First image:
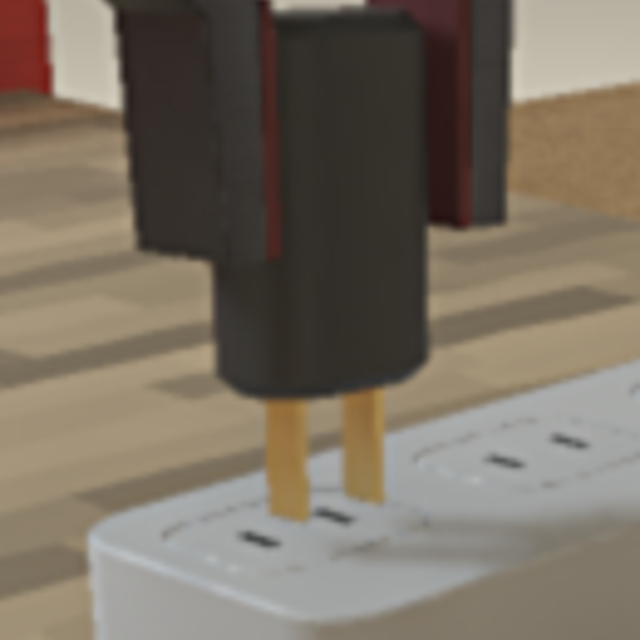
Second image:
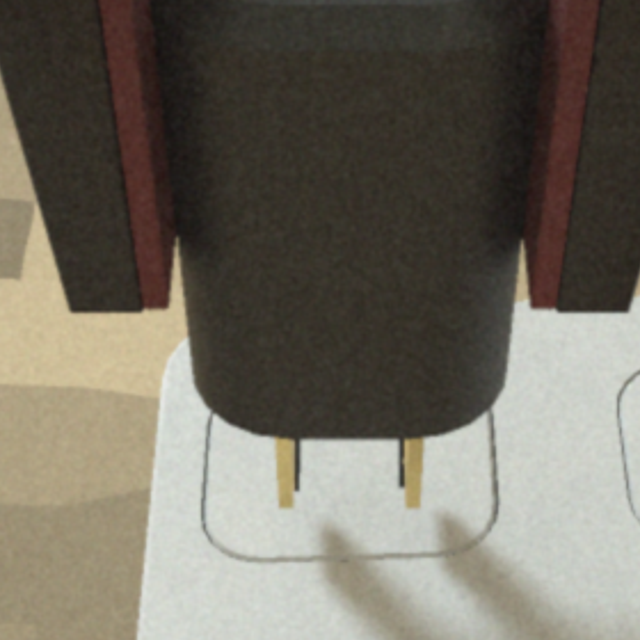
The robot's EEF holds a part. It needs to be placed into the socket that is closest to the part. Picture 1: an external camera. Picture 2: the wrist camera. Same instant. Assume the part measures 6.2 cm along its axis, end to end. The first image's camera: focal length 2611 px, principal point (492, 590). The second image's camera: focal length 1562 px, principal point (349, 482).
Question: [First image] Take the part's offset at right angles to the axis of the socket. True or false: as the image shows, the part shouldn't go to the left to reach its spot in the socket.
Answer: False

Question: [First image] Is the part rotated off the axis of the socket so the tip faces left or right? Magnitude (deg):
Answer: Left, 1°

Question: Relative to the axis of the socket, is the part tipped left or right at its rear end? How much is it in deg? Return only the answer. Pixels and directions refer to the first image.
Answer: Right, 1°

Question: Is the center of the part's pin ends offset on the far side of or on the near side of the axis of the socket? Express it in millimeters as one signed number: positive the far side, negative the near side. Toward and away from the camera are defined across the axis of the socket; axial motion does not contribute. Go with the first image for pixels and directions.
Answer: -4.3

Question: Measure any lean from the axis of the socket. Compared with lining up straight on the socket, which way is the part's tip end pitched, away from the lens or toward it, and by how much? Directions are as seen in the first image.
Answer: Toward the lens, 4°

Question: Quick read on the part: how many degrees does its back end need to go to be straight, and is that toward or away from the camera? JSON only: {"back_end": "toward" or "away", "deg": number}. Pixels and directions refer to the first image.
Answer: {"back_end": "toward", "deg": 4}

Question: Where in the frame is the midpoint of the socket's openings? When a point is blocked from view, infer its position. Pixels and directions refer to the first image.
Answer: (296, 528)

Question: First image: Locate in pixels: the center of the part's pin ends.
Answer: (327, 510)

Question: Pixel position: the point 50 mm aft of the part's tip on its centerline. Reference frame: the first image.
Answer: (317, 109)

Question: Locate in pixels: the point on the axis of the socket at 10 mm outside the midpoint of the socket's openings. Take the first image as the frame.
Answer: (292, 453)

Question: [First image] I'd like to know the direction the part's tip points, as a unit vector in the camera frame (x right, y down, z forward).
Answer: [0.01, 0.96, 0.28]

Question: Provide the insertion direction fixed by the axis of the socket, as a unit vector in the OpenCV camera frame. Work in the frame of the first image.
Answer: [0.02, 0.94, 0.34]

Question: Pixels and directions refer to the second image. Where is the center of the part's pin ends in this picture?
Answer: (349, 486)

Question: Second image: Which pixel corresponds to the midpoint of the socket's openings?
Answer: (349, 462)

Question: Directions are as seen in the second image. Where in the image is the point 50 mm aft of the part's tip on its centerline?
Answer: (349, 80)

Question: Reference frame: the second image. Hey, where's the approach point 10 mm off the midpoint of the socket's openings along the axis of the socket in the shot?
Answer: (343, 402)

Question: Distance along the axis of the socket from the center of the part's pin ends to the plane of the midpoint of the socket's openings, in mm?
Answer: 3.6 mm

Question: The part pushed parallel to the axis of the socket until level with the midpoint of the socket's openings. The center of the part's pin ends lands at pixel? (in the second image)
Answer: (351, 507)

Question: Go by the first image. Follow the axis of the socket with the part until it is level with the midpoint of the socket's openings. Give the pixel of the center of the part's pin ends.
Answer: (328, 537)

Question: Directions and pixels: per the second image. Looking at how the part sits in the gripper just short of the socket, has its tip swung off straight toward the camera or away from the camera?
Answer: Its tip has swung 2° toward the camera.
